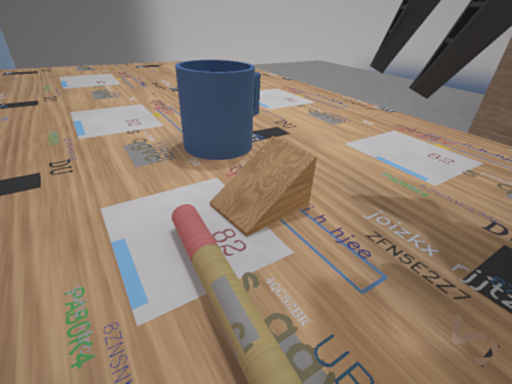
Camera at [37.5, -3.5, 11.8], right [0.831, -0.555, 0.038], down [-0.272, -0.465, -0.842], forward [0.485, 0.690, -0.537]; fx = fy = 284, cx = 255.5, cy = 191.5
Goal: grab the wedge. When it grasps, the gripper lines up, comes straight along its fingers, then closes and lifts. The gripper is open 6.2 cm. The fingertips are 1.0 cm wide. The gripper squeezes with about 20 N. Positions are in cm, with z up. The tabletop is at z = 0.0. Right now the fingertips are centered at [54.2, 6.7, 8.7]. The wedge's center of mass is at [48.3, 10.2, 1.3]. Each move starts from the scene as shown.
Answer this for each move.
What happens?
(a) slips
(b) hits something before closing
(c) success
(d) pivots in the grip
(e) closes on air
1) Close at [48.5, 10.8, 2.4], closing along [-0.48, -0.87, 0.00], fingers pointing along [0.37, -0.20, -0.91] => a
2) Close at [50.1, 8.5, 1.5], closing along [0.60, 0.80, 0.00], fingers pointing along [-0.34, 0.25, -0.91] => a
